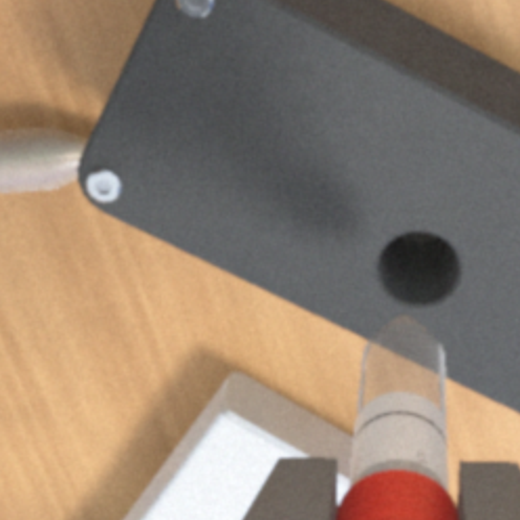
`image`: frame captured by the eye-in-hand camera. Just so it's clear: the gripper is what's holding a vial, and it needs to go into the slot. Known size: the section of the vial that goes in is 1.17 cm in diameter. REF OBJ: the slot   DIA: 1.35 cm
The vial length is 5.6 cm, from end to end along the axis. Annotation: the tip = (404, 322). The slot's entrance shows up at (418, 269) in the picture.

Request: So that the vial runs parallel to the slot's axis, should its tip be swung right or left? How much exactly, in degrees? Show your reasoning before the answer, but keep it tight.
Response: Tip at (404, 322)
30 mm back along its center line: (400, 444)
If it were straight, that would be at (401, 443)
The difference has a component of 1.6 px left
At about 8.0 px/mm, that's 1.6 / 8.0 = 0.2 mm
Its rear end leans asin(0.2 / 30) = 0° that way
So: 0°
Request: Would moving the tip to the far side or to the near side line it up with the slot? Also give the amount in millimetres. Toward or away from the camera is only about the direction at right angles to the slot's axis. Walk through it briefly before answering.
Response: Tip at (404, 322), slot at (418, 269)
Gap along the axis ≈ 17.6 mm
Pushed straight in, it lands at (406, 269)
Its miss has a component of 0.5 px to the near side
Scale that way ≈ 5.44 px/mm
Offset = 0.5 / 5.44 = 0.1 mm
So: far side, 0.1 mm
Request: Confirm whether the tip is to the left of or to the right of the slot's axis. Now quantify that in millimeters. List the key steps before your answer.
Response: Tip at (404, 322), slot at (418, 269)
Gap along the axis ≈ 17.6 mm
Pushed straight in, it lands at (406, 269)
Its miss has a component of 12.2 px left
Scale that way ≈ 6.07 px/mm
Offset = 12.2 / 6.07 = 2.0 mm
So: left, 2.0 mm
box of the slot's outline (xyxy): [377, 232, 458, 305]
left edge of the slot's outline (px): (377, 269)
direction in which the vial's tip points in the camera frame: [0.02, -0.36, 0.93]
